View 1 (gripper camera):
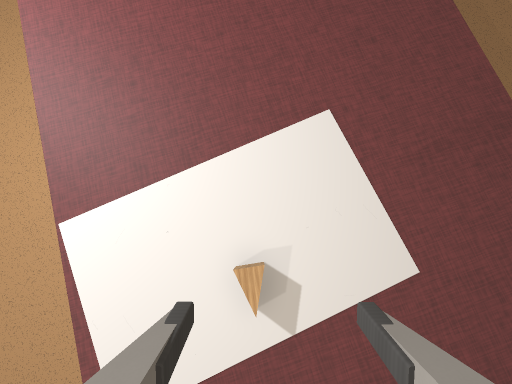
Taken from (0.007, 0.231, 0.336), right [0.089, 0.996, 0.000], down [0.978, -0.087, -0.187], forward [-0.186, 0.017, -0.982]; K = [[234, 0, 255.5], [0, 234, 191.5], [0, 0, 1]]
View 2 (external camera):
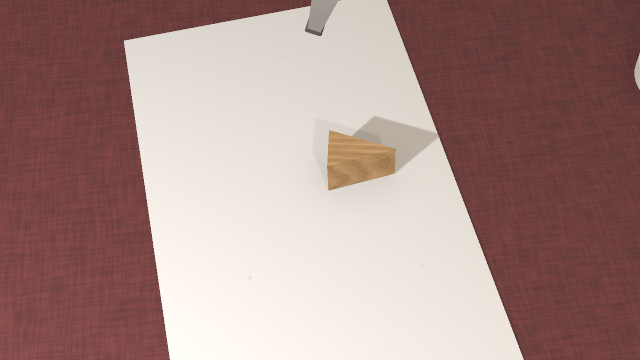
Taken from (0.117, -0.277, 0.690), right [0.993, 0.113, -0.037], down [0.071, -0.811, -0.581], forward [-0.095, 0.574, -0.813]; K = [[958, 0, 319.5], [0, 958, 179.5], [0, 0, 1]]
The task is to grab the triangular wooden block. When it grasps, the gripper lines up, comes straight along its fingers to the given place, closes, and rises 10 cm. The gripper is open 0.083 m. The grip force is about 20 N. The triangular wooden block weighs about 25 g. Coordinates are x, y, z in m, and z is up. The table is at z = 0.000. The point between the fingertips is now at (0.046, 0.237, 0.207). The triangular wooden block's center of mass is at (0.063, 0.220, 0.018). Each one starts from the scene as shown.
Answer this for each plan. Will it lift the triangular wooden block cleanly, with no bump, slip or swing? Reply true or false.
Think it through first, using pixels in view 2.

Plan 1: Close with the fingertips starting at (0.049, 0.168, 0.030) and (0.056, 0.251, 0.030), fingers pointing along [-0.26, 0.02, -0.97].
Open fingertips: (327, 200) and (346, 124)
Their height above the table: 0.030 m
Way in: clear.
The fingers overlap it by 0.008 m from their tips.
Width at the pads: 0.037 m
Once gripped, the pads press on it head-on.
Weight: about 25 g
Center of mass: (350, 160)
The pads can hold that.
Answer: true

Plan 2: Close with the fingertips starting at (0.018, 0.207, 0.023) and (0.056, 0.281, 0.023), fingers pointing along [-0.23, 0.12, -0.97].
Open fingertips: (297, 165) and (349, 103)
Their height above the table: 0.023 m
Way in: clear.
The fingers overlap it by 0.015 m from their tips.
They meet a corner or a slope.
That's too steep for friction to hold.
Answer: false

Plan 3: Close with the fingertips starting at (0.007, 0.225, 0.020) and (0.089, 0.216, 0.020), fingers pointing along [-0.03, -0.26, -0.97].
Open fingertips: (287, 150) and (380, 165)
Their height above the table: 0.020 m
Way in: a finger hits the triangular wooden block at (383, 145).
Answer: false
